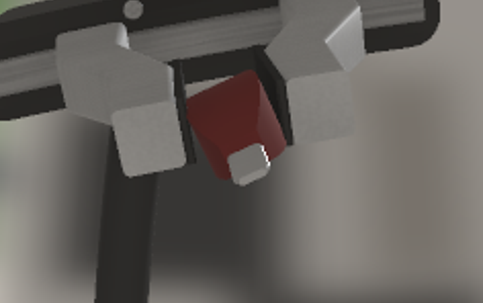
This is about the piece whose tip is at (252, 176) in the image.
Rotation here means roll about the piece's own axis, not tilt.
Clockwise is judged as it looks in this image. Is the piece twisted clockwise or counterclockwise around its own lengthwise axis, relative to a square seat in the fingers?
Counterclockwise
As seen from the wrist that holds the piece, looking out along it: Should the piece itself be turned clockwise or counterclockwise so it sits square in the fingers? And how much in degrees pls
Counterclockwise, 15°
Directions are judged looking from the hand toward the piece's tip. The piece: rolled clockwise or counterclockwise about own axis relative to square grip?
Clockwise
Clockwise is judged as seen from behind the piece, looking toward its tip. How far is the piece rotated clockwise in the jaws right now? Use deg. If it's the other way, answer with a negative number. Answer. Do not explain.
15
